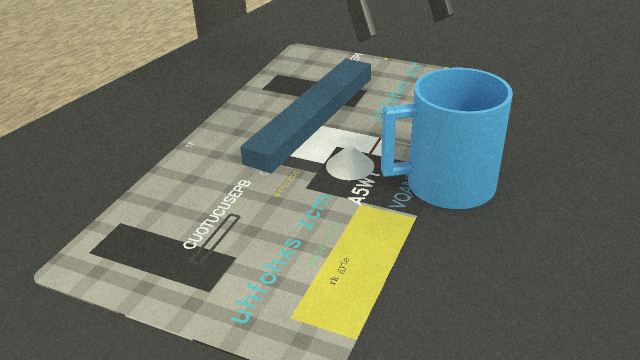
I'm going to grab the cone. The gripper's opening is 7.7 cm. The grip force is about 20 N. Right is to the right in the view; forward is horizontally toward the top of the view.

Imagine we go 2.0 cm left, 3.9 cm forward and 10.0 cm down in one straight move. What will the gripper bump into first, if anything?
Nothing
